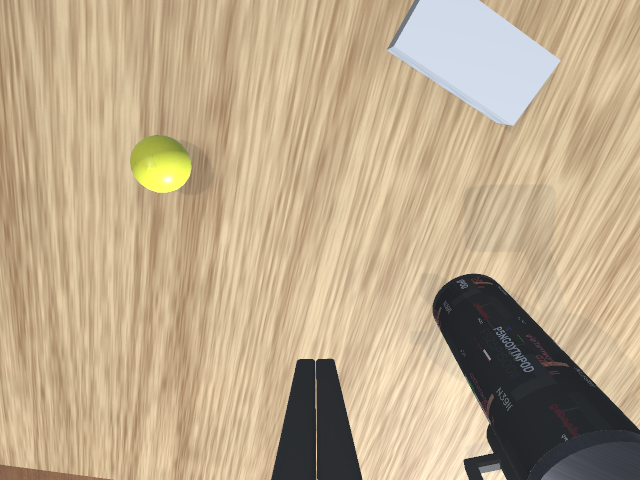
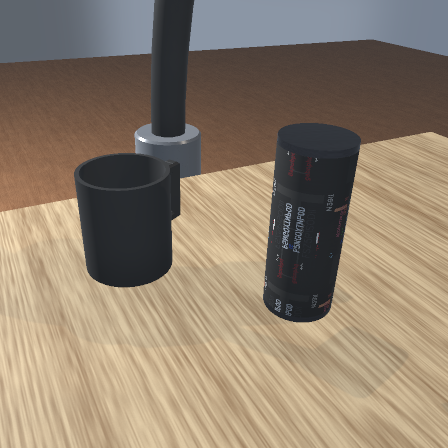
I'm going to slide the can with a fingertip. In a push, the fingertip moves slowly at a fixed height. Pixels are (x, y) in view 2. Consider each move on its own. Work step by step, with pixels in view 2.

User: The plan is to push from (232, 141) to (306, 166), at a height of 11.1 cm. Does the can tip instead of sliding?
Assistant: Center of mass: (306, 225)
The push is 11.1 cm up, and the edge of the base is 2.6 cm past the center of mass.
Tipping takes table friction over about 0.2, and most tables have more.
Answer: Yes.

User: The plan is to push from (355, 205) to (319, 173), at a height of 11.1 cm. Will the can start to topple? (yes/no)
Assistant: Center of mass: (306, 225)
The push is 11.1 cm up, and the edge of the base is 2.6 cm past the center of mass.
Tipping takes table friction over about 0.2, and most tables have more.
Answer: yes
